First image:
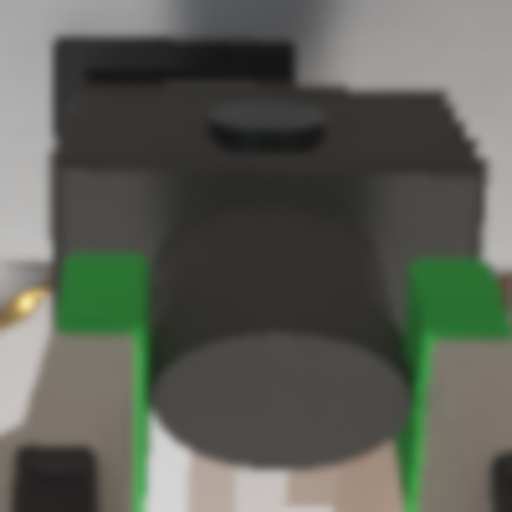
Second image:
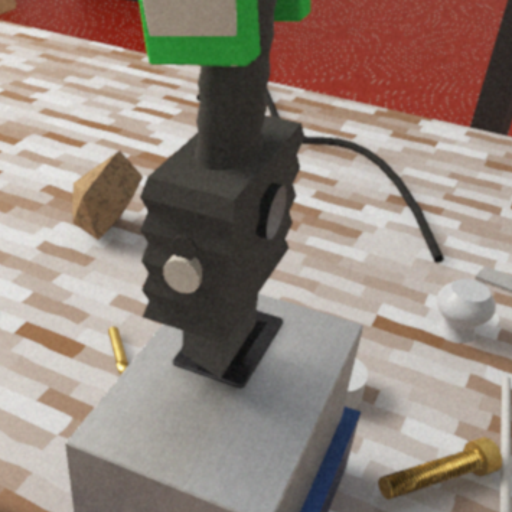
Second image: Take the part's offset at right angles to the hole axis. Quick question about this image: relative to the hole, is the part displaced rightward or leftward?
It's displaced leftward.

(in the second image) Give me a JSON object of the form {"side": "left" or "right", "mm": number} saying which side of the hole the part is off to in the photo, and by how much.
{"side": "left", "mm": 5}

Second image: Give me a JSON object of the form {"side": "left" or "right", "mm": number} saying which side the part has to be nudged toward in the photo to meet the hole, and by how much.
{"side": "right", "mm": 5}

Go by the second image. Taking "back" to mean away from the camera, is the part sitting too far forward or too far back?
too far forward
